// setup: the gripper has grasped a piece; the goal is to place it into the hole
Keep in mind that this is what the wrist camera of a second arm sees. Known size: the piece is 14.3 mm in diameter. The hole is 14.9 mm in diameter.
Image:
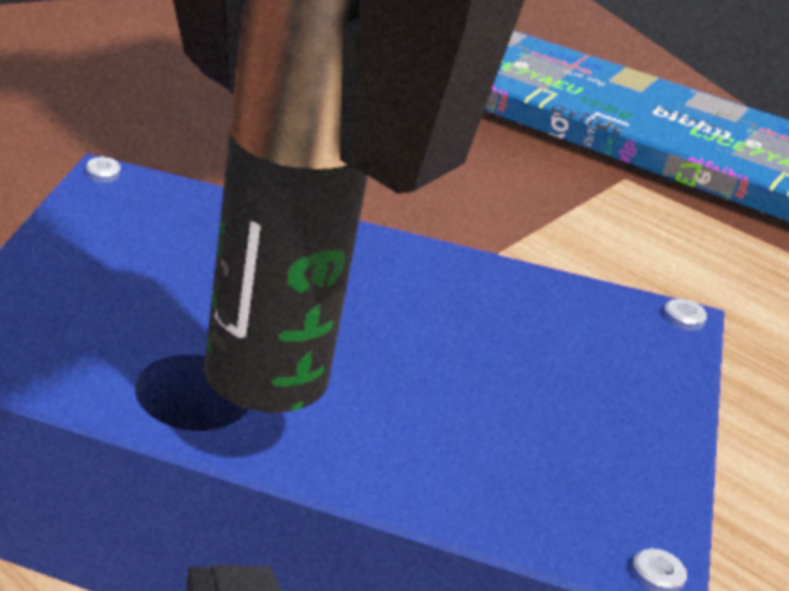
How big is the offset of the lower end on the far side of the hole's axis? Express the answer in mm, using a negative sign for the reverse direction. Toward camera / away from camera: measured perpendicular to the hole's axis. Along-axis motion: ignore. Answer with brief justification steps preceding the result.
Lower end at [266, 373], hole at [193, 391]
Gap along the axis ≈ 11.4 mm
Pushed straight in, it lands at [255, 447]
Its miss has a component of 47.4 px to the near side
Scale that way ≈ 5.36 px/mm
Offset = 47.4 / 5.36 = 8.8 mm
Answer: -8.8
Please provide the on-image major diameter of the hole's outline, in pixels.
118 px
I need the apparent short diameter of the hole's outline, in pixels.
76 px
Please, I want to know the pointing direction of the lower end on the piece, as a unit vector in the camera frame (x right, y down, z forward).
[-0.03, 0.79, 0.61]
